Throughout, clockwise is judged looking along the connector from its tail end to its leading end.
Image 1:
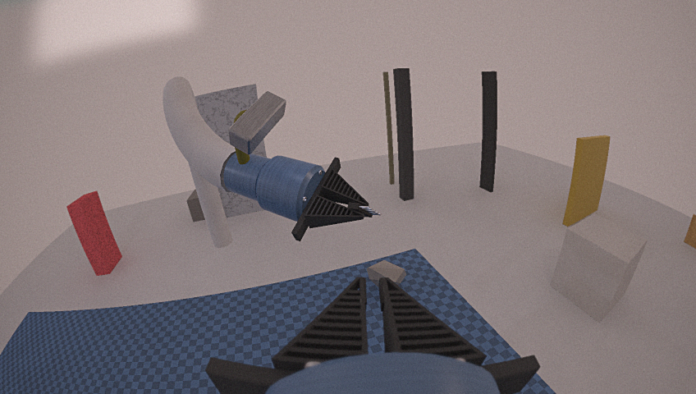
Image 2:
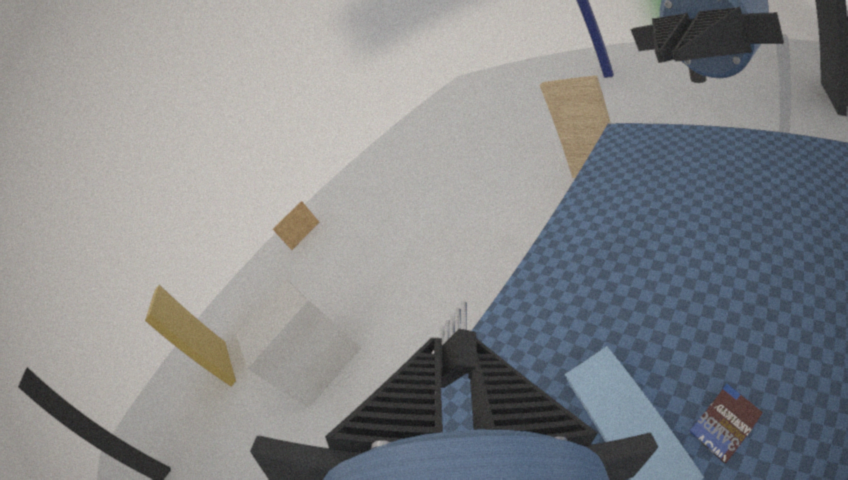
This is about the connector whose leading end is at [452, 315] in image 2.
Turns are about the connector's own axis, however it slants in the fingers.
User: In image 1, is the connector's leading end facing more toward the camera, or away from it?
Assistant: Toward
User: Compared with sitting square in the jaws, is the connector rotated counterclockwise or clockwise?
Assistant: Clockwise
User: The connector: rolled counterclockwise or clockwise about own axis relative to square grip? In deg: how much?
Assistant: 18° clockwise
